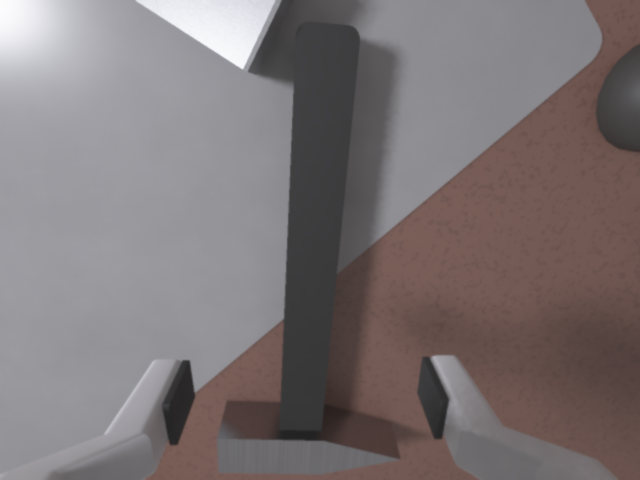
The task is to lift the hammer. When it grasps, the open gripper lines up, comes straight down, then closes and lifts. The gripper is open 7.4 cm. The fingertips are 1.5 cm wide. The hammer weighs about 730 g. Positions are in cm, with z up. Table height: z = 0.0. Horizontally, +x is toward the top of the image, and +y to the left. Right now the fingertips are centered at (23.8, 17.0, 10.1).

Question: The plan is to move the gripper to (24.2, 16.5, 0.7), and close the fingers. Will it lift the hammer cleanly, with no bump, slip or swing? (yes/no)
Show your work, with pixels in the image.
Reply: Open fingertips: (249, 251) and (381, 251)
Their height above the table: 0.7 cm
Way in: clear.
The fingers overlap it by 1.6 cm from their tips.
Width at the pads: 2.8 cm
Once gripped, the pads press on it about 5° from head-on.
Weight: about 730 g
Center of mass: (295, 420), 11.9 cm horizontally from the middle of where it's gripped
That's more twist than the pads can resist.
Answer: no

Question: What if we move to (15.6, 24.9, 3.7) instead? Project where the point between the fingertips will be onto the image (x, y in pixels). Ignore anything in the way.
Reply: (170, 413)

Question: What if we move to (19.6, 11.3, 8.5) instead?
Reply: (445, 426)
